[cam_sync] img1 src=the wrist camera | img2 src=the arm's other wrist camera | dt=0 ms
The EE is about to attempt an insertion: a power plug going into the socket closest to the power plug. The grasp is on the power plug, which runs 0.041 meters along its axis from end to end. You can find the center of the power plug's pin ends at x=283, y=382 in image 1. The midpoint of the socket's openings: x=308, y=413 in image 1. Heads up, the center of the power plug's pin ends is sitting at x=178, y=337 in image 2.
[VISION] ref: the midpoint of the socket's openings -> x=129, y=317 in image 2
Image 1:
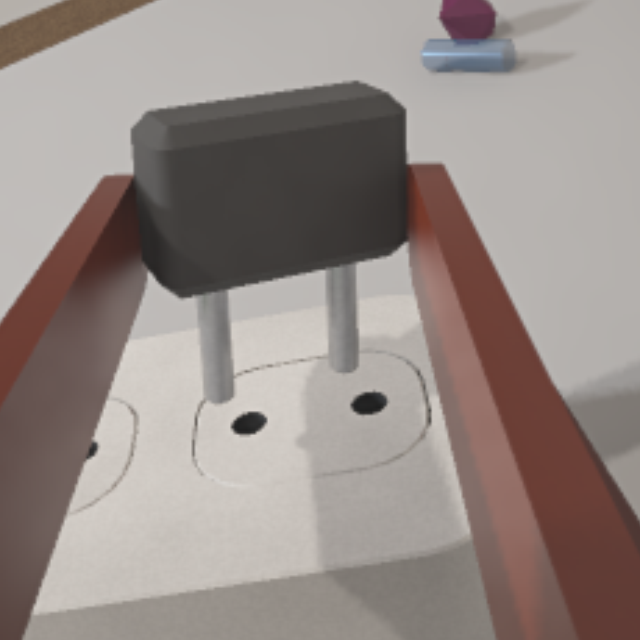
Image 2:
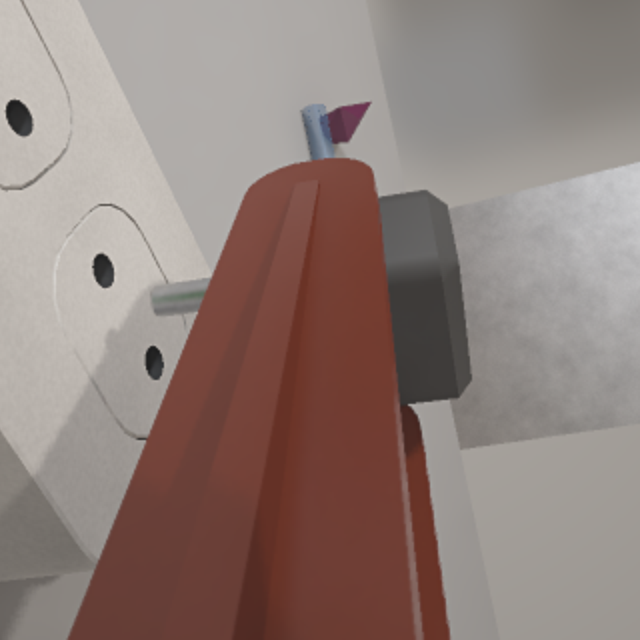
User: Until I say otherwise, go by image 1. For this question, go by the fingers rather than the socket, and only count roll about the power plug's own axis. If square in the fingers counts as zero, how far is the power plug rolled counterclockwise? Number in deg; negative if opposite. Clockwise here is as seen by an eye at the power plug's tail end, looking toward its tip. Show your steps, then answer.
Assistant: Across its tip, its midline runs from x=205, y=401 to x=357, y=364
Square in the fingers, that would run from x=201, y=384 to x=366, y=381
So it's rolled about 24° counterclockwise
=> 24

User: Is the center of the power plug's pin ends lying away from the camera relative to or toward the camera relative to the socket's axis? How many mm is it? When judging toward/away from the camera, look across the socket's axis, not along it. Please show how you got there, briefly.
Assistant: Image 1: tip at x=283, y=382, socket at x=308, y=413
Image 2: tip at x=178, y=337, socket at x=129, y=317
Let g be the gap along the axis, d the offset away from image 1's camera, and s the offset to the right in image 1
s ≈ -2.6 mm
In image 1 it looks 4.8 mm out along the axis: 0.8 g + 0.6 d + 0.01 s = 4.8
In image 2 it looks 4.2 mm across the axis (down is positive): -0.61 d + 0.79 s = 4.2
Solving: g = 13.7 mm, d = -10.3 mm
=> Toward, 10.3 mm

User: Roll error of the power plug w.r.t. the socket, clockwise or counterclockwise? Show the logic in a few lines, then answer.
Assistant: Across its tip, its midline runs from x=205, y=401 to x=357, y=364
Matched to the socket, that would run from x=201, y=385 to x=365, y=380
So it's rolled about 23° counterclockwise
=> Counterclockwise

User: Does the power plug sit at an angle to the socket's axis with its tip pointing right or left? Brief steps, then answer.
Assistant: Tip at x=283, y=382
30 mm back along its center line: x=272, y=180
If it were straight, that would be at x=236, y=193
The difference has a component of 38.3 px right
At about 7.6 px/mm, that's 38.3 / 7.6 = 5.0 mm
Its tail end leans asin(5.0 / 30) = 10° that way, so its tip points left
=> Left

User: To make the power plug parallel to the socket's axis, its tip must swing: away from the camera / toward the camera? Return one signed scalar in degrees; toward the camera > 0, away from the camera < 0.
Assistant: -5

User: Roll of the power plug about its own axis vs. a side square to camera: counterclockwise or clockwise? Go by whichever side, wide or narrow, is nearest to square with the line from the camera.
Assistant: Counterclockwise
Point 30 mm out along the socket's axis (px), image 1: x=268, y=245
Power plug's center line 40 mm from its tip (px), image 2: x=455, y=299
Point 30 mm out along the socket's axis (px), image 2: x=297, y=279
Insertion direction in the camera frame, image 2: [-0.92, 0.26, 0.29]
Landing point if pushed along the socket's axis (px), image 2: x=98, y=354
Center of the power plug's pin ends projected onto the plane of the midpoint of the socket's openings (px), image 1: x=302, y=460
